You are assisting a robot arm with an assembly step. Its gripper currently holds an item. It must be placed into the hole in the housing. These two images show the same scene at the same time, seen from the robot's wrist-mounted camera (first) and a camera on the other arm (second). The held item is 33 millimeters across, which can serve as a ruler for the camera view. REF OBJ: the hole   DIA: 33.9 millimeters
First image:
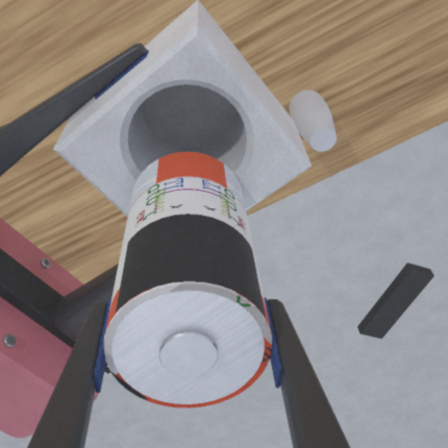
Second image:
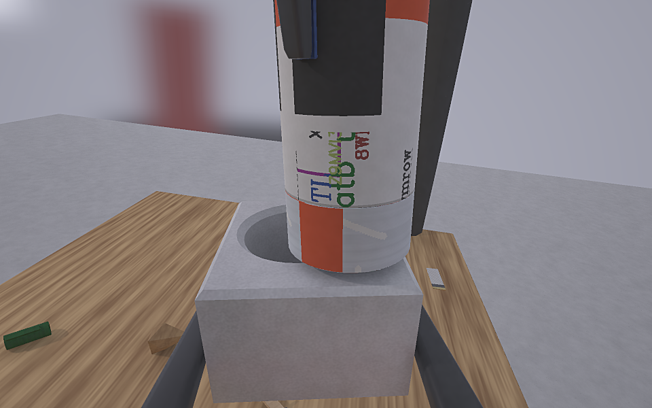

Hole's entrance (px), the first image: (187, 145)
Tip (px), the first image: (187, 202)
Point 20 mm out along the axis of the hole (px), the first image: (185, 179)
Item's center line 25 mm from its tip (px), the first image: (188, 249)
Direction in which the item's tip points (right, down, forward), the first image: [-0.05, -0.49, 0.87]
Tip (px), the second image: (348, 241)
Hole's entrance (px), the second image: (300, 228)
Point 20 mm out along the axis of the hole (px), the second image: (298, 165)
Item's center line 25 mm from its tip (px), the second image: (349, 151)
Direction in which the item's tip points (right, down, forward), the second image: [0.02, 0.93, 0.36]
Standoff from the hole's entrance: 2 mm
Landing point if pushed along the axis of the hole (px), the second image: (348, 247)
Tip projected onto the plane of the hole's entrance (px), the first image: (187, 199)
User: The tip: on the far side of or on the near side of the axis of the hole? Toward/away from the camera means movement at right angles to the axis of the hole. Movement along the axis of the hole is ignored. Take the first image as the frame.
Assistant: Far side
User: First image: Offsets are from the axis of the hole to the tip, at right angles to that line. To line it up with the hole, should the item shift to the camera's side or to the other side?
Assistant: the camera's side
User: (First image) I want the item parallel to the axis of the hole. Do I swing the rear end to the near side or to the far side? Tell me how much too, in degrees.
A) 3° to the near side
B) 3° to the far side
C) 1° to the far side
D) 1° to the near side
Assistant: B
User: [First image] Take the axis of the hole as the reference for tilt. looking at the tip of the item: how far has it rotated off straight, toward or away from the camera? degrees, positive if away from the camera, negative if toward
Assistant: +3°
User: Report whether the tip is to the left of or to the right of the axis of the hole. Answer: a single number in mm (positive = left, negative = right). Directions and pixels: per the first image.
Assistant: -1
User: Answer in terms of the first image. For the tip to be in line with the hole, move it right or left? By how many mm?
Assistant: 1 mm left
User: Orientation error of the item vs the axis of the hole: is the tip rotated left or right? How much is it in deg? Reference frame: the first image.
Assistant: 1° left
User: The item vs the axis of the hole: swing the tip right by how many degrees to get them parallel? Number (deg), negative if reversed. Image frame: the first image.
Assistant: 1
